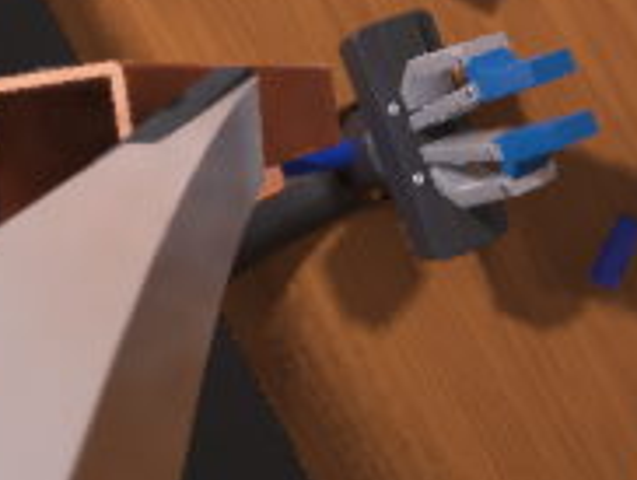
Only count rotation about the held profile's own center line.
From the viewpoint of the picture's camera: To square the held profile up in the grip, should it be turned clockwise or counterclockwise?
Clockwise
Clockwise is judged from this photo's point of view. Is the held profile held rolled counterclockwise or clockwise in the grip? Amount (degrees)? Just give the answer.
Counterclockwise, 9 deg
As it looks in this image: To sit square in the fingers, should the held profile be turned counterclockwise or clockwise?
Clockwise
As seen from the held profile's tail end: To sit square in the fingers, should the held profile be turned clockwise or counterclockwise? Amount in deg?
Clockwise, 9 deg
